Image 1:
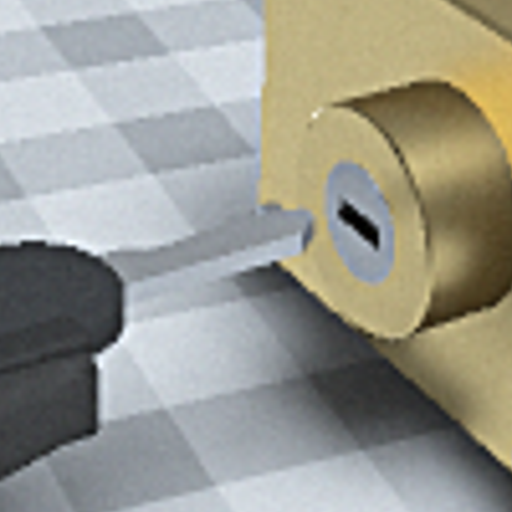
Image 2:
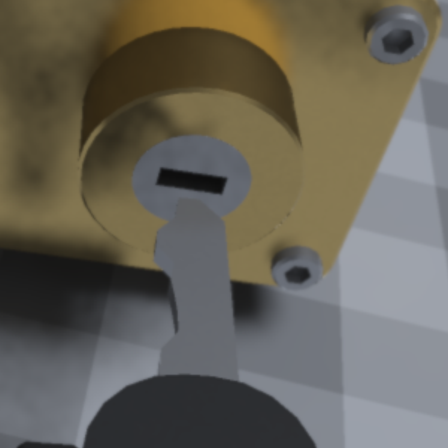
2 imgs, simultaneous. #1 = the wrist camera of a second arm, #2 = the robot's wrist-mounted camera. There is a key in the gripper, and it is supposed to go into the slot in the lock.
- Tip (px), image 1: [309, 221]
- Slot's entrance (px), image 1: [359, 222]
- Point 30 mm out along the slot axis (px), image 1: [99, 300]
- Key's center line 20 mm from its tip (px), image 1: [135, 272]
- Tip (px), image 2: [187, 206]
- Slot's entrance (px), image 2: [191, 181]
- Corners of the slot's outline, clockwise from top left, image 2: [160, 166], [228, 177], [222, 194], [155, 184]
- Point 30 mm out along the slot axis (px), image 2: [204, 413]
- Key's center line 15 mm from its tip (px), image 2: [192, 317]
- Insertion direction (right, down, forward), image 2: [0.00, -0.61, 0.79]
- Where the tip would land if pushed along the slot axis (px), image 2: [185, 171]
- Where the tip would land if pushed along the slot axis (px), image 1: [354, 208]
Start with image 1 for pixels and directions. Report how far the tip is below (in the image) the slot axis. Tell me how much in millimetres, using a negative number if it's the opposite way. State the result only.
-2
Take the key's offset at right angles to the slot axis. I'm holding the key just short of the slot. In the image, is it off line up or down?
up
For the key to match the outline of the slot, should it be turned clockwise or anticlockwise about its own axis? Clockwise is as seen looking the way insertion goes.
Clockwise
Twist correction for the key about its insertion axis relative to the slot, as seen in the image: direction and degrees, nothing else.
clockwise 4°
